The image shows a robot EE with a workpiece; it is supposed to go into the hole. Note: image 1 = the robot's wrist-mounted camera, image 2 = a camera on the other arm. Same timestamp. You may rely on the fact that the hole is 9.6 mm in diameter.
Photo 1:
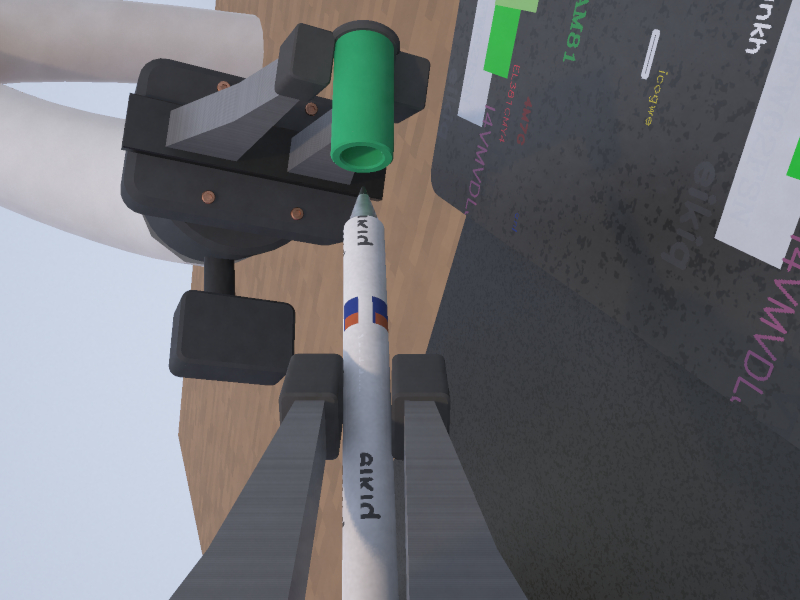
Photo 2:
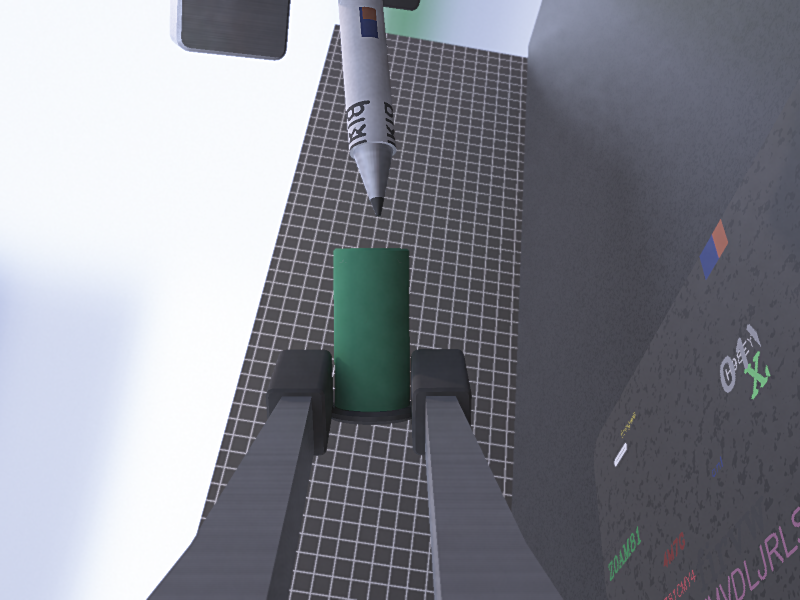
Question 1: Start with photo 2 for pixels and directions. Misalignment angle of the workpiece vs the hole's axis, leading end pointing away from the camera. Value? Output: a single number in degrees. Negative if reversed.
-17
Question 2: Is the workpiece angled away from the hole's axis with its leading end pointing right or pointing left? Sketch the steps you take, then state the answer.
Leading end at (378, 215)
30 mm back along its center line: (366, 72)
If it were straight, that would be at (377, 52)
The difference has a component of 11.6 px left
At about 5.25 px/mm, that's 11.6 / 5.25 = 2.2 mm
Its tail end leans asin(2.2 / 30) = 4° that way, so its leading end points right
So: Right
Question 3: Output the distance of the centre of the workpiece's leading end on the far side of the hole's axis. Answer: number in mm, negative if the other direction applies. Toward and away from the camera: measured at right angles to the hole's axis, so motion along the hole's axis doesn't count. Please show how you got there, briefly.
Photo 2: leading end at (378, 215), hole at (371, 248)
Photo 1: leading end at (363, 187), hole at (362, 157)
Let g be the gap along the axis, d the offset away from photo 2's camera, and s the offset to the right in photo 2
s ≈ 1.4 mm
In photo 2 it looks 6.1 mm out along the axis: 1.0 g - 0.02 d = 6.1
In photo 1 it looks 6.8 mm out along the axis: 0.86 g - 0.48 d + 0.16 s = 6.8
Solving: g = 6.0 mm, d = -2.9 mm
So: -2.9
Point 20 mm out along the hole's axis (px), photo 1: (360, 237)
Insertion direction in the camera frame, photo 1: [0.00, -0.94, 0.34]
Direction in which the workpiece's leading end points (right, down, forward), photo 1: [-0.04, -0.80, 0.60]
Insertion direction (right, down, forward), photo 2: [0.00, 1.00, 0.05]
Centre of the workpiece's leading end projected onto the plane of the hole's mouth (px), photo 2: (378, 248)
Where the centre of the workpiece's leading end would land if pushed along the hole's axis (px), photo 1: (363, 164)
